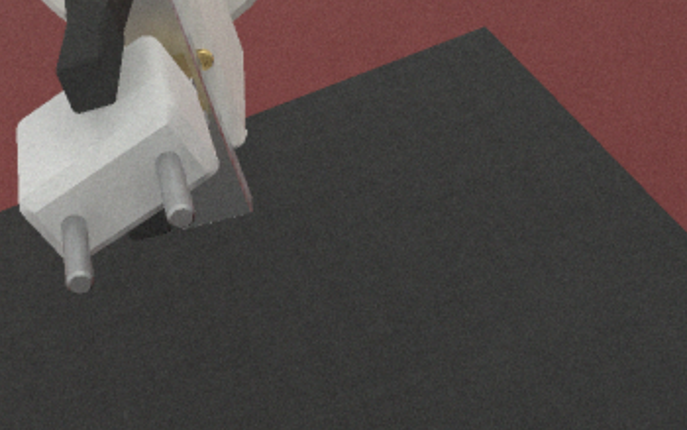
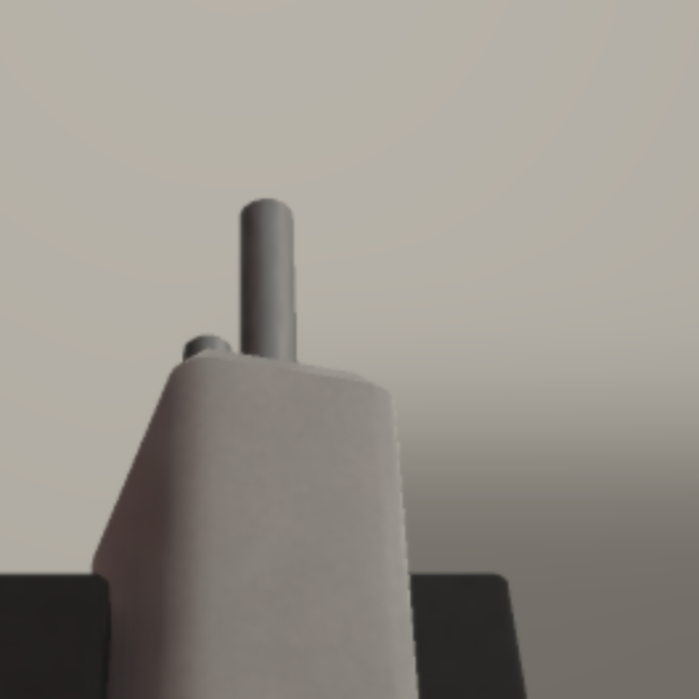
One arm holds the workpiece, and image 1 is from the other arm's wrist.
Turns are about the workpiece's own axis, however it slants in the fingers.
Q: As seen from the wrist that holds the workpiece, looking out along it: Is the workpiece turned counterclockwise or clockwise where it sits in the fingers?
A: Clockwise

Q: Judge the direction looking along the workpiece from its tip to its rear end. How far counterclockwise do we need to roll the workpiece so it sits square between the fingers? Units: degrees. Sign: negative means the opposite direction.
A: -15

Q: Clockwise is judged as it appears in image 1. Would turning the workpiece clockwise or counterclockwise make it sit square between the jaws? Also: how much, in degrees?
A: Clockwise, 15°
